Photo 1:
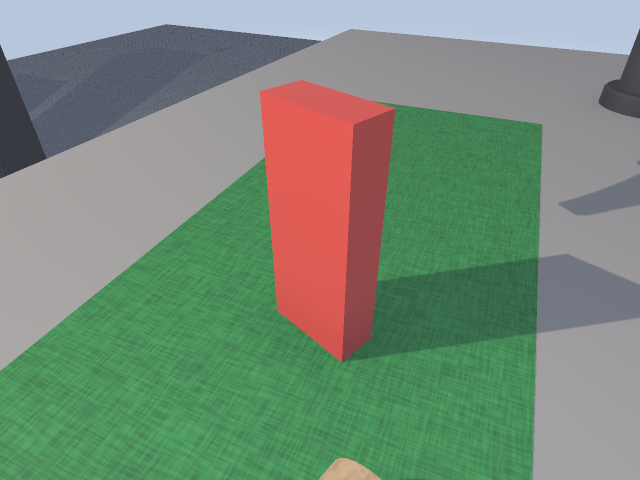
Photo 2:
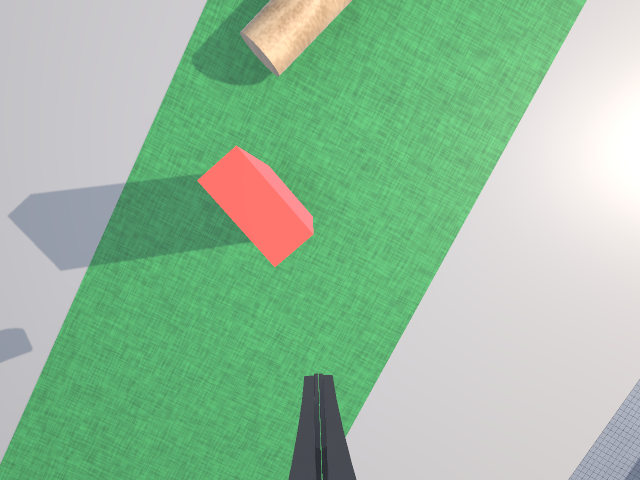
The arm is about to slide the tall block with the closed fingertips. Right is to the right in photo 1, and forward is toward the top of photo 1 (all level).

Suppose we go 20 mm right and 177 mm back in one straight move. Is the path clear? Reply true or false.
true
